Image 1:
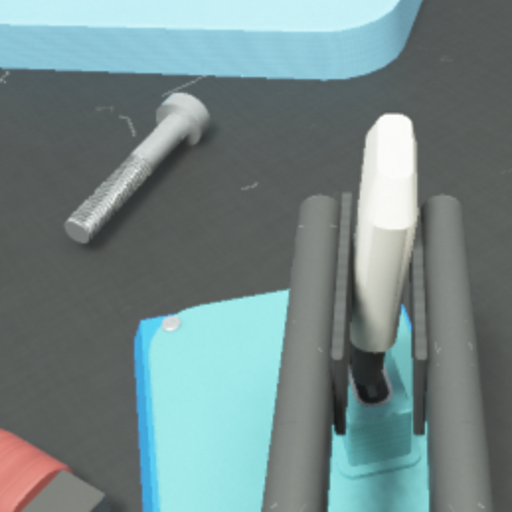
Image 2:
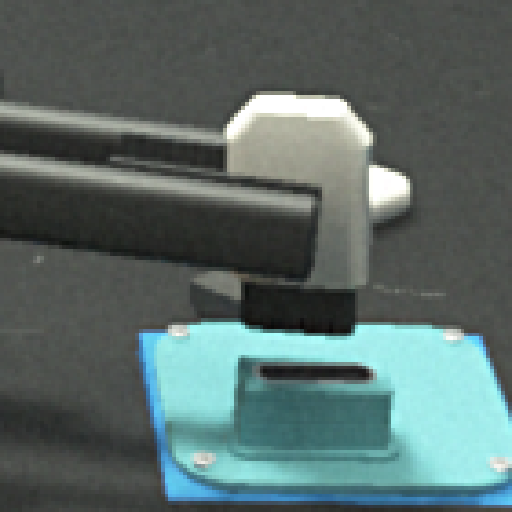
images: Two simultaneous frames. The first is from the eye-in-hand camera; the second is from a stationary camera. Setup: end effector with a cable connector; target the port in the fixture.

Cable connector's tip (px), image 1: (367, 341)
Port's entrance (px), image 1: (363, 361)
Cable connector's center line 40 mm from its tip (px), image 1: (390, 179)
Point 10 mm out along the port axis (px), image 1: (363, 325)
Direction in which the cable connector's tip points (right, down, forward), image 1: [-0.11, 0.78, 0.61]
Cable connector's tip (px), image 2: (298, 327)
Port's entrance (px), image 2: (315, 372)
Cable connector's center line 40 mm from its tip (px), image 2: (298, 140)
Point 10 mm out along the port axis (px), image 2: (319, 325)
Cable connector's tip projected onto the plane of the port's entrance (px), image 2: (294, 372)
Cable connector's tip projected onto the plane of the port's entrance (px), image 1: (368, 376)
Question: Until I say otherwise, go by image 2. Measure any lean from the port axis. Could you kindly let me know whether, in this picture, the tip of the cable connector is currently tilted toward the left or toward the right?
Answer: The tip is tilted toward the right.
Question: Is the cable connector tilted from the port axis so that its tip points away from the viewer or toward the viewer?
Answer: Away
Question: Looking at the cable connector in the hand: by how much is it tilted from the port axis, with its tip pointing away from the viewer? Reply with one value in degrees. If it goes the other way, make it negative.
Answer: 5.6
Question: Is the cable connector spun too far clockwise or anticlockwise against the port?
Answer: clockwise
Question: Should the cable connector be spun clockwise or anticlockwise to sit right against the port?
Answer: anticlockwise
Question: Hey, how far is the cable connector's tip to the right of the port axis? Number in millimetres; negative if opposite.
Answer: -3.8
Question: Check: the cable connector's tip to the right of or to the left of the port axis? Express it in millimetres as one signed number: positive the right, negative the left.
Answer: -3.8
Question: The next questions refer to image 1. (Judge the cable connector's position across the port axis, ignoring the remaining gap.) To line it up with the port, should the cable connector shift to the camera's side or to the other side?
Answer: the other side
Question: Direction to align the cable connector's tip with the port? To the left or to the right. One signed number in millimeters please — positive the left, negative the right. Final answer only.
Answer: 0.8
